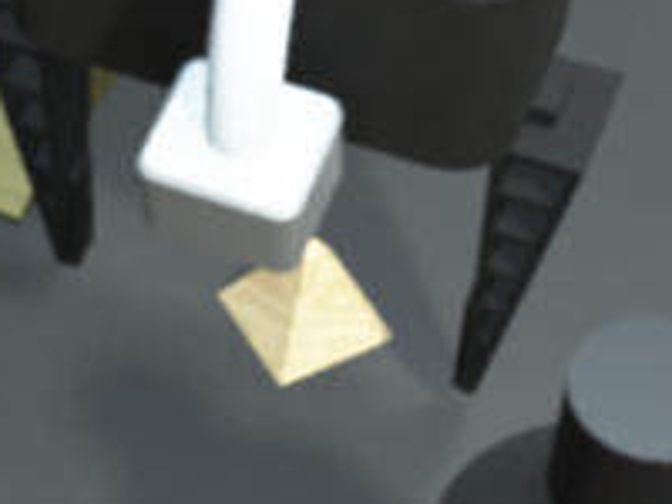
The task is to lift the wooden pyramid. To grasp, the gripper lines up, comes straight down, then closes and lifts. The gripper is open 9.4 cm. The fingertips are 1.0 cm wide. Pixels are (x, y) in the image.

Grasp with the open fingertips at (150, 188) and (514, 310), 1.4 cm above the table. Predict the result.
It slips out as the fingers close.
